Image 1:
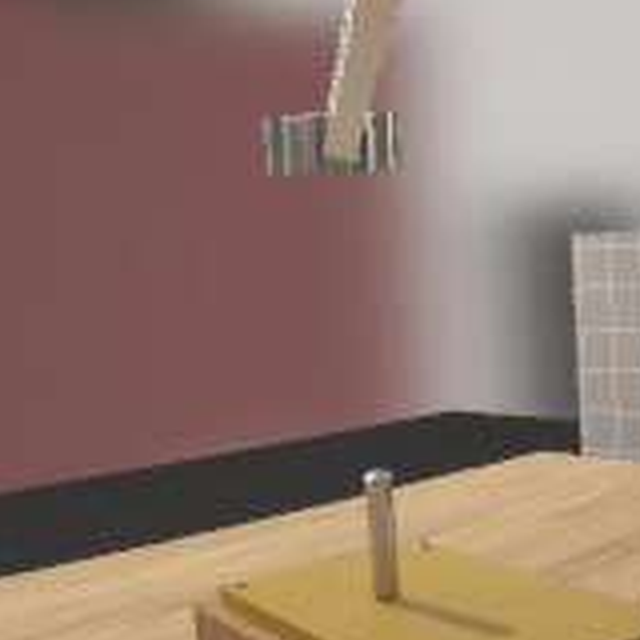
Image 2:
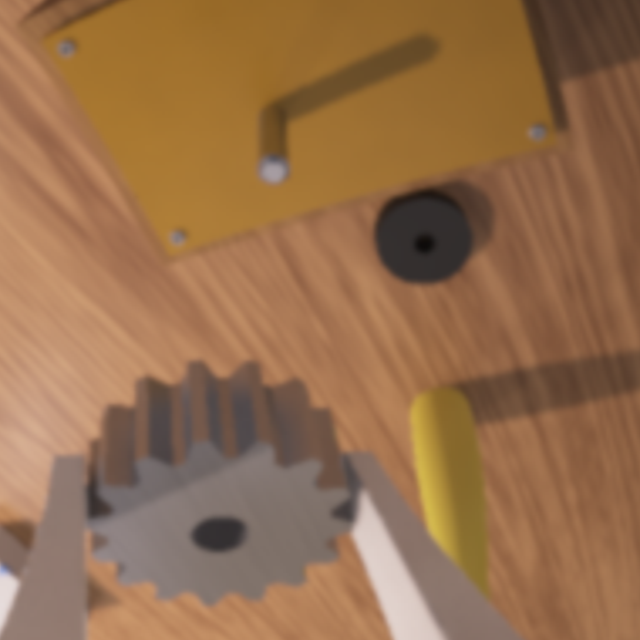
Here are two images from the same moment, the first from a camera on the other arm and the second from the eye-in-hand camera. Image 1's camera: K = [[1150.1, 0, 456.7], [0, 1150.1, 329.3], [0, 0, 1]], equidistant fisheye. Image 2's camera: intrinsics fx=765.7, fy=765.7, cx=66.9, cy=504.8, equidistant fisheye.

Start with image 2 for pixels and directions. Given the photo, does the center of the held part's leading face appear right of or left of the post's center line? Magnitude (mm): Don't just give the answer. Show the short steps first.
Leading end at (214, 454), post at (273, 172)
Gap along the axis ≈ 88.3 mm
Pushed straight on, it lands at (238, 195)
Its miss has a component of 34.6 px left
Scale that way ≈ 4.11 px/mm
Offset = 34.6 / 4.11 = 8.4 mm
So: 8.4 mm left
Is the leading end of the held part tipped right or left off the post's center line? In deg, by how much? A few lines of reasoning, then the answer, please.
Leading end at (214, 454)
10 mm back along its center line: (218, 503)
If it were straight, that would be at (208, 502)
The difference has a component of 9.4 px right
At about 6.61 px/mm, that's 9.4 / 6.61 = 1.4 mm
Its rear end leans asin(1.4 / 10) = 8° that way, so its leading end points left
So: 8° left
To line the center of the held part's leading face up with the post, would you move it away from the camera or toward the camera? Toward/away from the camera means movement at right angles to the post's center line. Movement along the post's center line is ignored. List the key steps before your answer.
Image 2: leading end at (214, 454), post at (273, 172)
Image 1: leading end at (332, 169), post at (378, 472)
Let g be the gap along the axis, d the offset away from image 2's camera, and s the offset to the right in image 2
s ≈ -8.4 mm
In image 2 it looks 43.8 mm out along the axis: 0.43 g + 0.9 d + 0.05 s = 43.8
In image 1 it looks 88.2 mm out along the axis: 0.98 g - 0.02 d - 0.18 s = 88.2
Solving: g = 88.6 mm, d = 6.8 mm
So: toward
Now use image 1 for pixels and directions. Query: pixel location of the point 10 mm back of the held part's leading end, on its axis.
(331, 135)
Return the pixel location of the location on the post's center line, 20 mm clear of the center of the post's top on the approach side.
(373, 403)
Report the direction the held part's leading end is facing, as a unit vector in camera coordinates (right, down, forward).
[0.04, 0.98, 0.21]
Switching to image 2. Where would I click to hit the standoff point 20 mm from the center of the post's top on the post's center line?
(274, 211)
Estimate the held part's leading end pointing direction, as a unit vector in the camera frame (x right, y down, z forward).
[0.07, -0.78, 0.62]
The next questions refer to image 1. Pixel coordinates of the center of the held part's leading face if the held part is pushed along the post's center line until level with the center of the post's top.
(350, 469)
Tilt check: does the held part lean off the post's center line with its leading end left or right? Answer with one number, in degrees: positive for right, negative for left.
0
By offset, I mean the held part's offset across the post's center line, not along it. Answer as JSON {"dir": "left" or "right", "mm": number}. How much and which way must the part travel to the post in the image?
{"dir": "right", "mm": 7.8}
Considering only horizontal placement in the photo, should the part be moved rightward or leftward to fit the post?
It should be moved rightward.
